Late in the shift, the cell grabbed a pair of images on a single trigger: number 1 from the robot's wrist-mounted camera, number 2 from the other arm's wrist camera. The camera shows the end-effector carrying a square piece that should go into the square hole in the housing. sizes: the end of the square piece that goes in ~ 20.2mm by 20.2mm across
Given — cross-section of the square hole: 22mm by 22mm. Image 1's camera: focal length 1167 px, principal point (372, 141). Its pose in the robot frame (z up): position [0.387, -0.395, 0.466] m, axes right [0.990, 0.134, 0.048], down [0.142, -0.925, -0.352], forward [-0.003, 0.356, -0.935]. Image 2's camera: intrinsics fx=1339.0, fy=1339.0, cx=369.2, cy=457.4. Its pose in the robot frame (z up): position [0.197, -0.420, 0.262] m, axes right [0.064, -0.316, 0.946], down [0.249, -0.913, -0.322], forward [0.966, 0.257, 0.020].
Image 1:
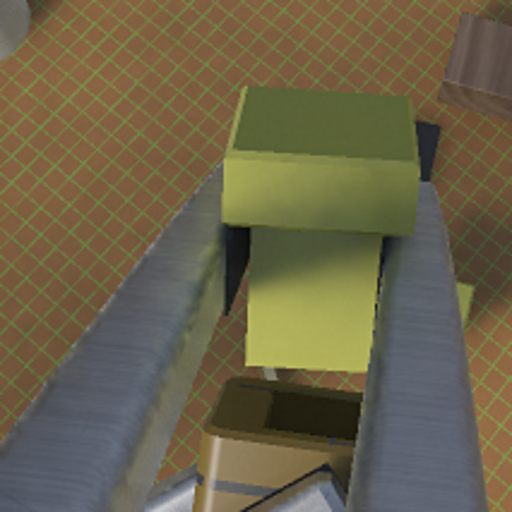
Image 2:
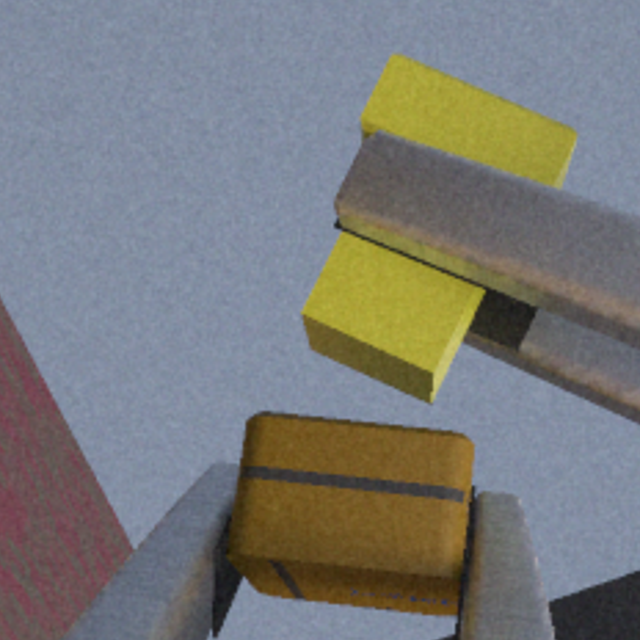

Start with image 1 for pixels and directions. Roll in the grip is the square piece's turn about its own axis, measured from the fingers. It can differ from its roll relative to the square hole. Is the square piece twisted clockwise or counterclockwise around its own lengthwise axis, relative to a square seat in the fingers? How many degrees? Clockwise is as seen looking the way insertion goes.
Counterclockwise, 6 degrees

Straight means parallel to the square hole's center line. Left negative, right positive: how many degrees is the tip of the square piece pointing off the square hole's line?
3°

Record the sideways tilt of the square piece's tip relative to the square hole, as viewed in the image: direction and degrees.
Right, 3°

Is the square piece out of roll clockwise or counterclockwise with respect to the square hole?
Counterclockwise

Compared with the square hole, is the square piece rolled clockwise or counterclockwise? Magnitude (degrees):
Counterclockwise, 3 degrees

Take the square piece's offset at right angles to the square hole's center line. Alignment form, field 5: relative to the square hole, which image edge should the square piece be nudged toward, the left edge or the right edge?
Right edge

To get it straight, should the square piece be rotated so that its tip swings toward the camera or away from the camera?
Toward the camera

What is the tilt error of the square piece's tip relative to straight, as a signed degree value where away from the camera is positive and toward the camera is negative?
+19°

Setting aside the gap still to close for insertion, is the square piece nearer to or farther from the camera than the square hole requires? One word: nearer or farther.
farther

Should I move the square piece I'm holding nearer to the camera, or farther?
I should move it nearer.
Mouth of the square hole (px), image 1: (333, 414)
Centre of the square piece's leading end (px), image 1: (311, 334)
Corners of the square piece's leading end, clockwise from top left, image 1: (255, 299), (370, 306), (372, 372), (245, 365)
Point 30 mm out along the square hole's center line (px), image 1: (358, 240)
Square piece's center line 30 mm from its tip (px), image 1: (322, 173)
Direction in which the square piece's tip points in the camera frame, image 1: [-0.08, 0.92, 0.40]
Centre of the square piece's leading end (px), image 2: (368, 361)
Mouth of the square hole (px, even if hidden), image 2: (366, 456)
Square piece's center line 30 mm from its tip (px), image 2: (455, 182)
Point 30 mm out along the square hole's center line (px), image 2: (390, 266)
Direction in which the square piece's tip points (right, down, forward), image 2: [-0.43, 0.89, -0.15]
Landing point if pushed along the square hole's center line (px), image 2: (357, 446)
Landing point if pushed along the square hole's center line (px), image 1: (300, 408)

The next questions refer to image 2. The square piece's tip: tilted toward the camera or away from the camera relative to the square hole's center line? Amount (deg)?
Away, 5 degrees
